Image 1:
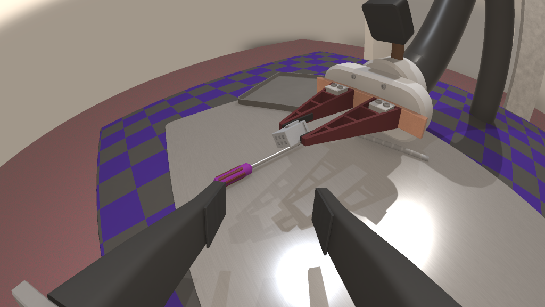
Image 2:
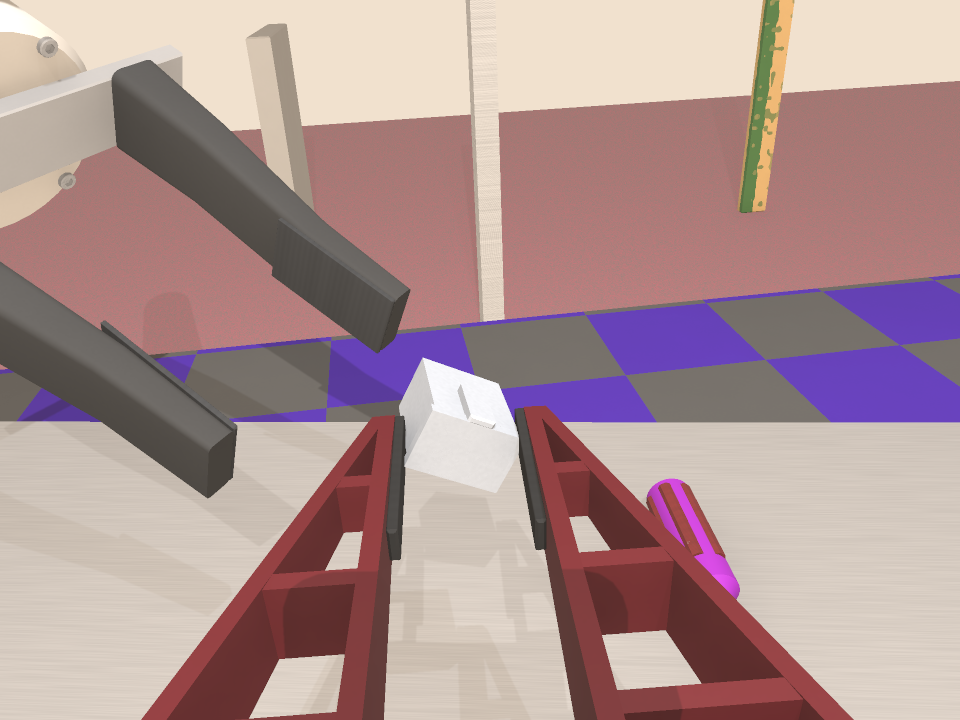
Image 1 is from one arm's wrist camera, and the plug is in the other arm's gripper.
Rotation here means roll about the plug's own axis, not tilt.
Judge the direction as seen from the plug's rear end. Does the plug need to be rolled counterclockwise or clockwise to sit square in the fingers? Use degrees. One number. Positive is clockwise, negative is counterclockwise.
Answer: -28
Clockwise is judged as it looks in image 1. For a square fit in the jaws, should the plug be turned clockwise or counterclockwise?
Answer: Clockwise
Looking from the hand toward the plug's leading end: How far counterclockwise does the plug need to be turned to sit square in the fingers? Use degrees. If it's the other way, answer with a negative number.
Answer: 28
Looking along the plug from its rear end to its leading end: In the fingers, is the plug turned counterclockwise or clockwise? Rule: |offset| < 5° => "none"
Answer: Clockwise
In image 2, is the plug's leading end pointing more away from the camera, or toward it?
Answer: Away
